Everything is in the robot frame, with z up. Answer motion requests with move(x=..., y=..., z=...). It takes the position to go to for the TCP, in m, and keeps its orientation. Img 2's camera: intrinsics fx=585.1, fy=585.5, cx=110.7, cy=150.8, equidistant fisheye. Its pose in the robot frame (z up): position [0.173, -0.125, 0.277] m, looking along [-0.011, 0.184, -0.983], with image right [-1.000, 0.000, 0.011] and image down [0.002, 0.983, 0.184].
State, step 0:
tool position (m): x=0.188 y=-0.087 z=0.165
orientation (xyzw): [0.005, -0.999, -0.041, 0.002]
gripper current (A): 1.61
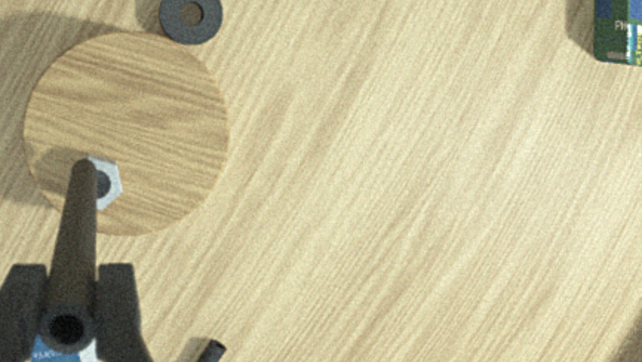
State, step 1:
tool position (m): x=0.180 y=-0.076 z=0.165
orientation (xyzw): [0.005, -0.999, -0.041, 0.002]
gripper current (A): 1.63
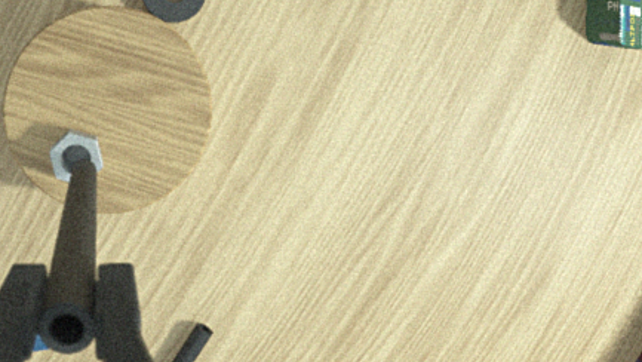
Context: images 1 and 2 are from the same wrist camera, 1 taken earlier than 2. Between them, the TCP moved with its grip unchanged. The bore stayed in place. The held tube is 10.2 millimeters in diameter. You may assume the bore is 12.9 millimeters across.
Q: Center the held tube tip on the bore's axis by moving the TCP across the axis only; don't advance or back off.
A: move(x=0.184, y=-0.079, z=0.165)
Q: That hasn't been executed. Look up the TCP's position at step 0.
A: x=0.188 y=-0.087 z=0.165
